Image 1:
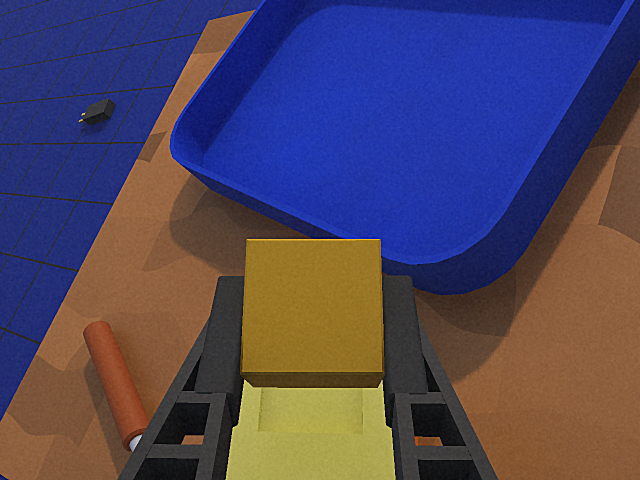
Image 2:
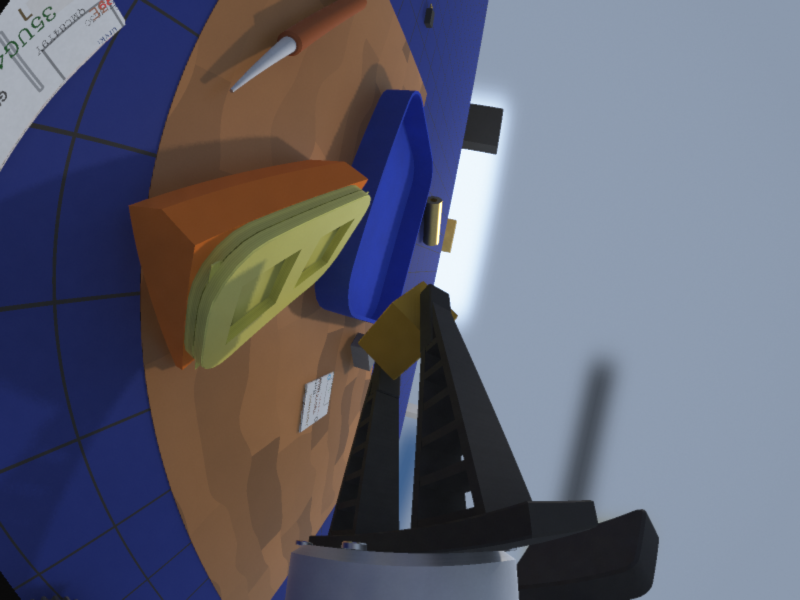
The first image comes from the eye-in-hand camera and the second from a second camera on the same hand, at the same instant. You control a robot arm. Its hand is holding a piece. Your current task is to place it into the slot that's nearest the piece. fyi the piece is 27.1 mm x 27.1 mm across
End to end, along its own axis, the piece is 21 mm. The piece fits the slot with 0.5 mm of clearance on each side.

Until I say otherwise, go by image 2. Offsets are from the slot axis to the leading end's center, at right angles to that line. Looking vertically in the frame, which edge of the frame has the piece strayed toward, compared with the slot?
The bottom edge

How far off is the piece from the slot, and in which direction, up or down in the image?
1.6 mm down

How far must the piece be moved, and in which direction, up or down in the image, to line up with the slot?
1.6 mm up

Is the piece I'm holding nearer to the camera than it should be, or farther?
It's farther than it should be.

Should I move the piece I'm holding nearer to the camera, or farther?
I should move it nearer.

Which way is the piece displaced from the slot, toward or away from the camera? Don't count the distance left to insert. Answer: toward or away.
away

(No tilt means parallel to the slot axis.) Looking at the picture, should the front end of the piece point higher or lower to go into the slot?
lower

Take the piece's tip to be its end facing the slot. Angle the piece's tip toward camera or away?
toward

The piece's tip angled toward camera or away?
away

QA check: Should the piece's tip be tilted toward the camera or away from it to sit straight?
The tip should be tilted 10° toward the camera.
